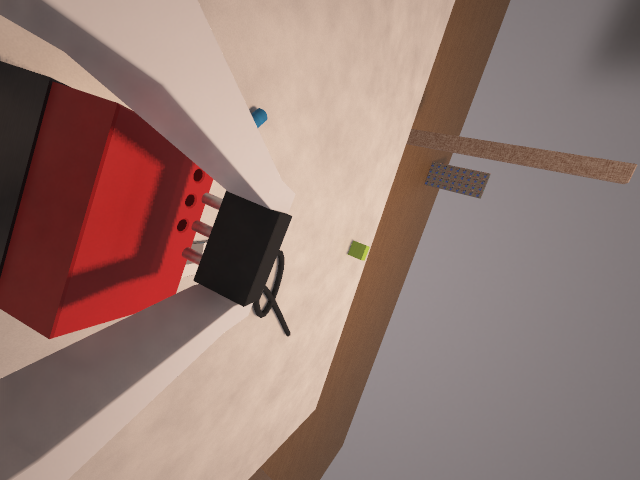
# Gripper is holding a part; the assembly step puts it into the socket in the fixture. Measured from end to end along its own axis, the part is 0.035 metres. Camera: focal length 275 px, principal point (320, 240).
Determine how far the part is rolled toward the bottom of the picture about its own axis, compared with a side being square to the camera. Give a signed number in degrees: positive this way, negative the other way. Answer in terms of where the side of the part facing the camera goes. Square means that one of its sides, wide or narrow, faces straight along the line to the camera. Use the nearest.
13
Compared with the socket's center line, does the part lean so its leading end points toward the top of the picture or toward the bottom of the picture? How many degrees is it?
Up, 2 degrees
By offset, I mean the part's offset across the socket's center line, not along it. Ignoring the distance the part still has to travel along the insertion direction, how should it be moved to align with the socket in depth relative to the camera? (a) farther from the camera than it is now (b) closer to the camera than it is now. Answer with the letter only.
a
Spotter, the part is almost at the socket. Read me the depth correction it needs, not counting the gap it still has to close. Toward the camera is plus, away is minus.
-9 mm
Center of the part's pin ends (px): (195, 225)
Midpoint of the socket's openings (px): (191, 201)
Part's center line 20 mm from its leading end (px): (236, 244)
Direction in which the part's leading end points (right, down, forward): [-0.90, -0.38, 0.21]
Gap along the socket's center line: 14 mm
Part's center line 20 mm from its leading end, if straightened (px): (236, 242)
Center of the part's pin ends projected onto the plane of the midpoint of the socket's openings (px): (169, 214)
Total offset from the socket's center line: 12 mm
